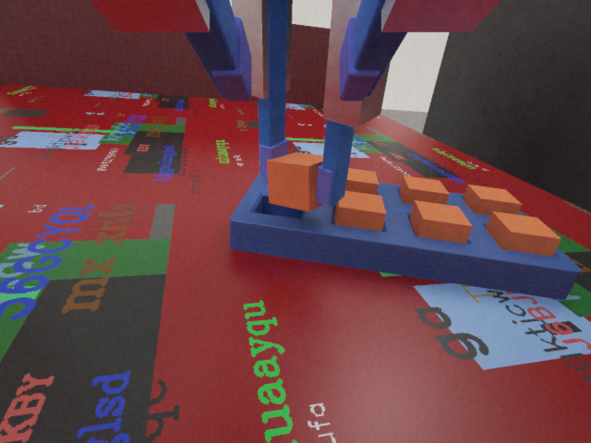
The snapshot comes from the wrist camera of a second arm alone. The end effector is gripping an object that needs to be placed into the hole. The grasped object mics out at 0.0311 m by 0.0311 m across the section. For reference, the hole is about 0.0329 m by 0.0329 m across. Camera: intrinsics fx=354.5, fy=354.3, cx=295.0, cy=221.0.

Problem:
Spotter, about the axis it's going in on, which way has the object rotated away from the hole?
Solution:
Clockwise

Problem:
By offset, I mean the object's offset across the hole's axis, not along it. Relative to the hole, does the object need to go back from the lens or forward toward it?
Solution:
Back from the lens, 17.0 mm.

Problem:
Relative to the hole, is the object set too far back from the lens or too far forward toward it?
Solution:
Too far forward toward the lens, 17.0 mm.

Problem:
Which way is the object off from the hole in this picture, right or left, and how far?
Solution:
Right, 14.4 mm

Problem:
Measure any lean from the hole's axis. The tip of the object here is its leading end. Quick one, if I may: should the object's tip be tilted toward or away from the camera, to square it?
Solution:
Away

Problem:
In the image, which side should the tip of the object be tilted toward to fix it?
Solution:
Left

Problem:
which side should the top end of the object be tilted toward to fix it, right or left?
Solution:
right

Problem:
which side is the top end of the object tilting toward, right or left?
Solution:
left
